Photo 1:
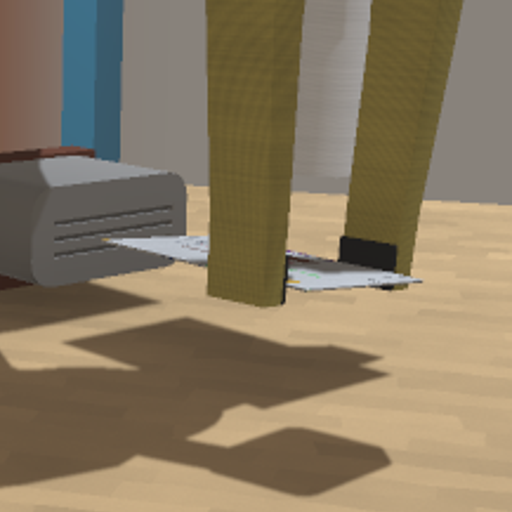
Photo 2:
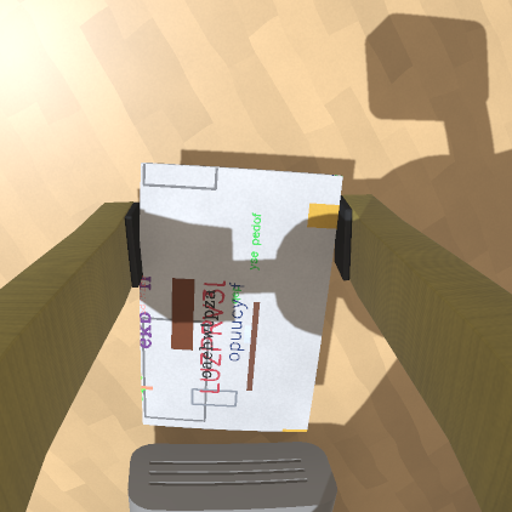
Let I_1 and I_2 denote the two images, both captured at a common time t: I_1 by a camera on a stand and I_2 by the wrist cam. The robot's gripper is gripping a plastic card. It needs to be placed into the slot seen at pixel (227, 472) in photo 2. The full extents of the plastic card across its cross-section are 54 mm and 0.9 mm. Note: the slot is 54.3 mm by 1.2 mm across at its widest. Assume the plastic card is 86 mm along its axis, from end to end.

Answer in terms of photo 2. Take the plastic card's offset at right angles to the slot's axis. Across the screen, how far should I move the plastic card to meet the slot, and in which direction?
1.8 mm to the right
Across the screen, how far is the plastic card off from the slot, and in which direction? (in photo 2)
1.8 mm to the left
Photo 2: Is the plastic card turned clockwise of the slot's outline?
Yes.
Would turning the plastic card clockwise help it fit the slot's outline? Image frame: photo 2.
No.
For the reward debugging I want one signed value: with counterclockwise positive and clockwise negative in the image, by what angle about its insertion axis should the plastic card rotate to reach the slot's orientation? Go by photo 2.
5.0°
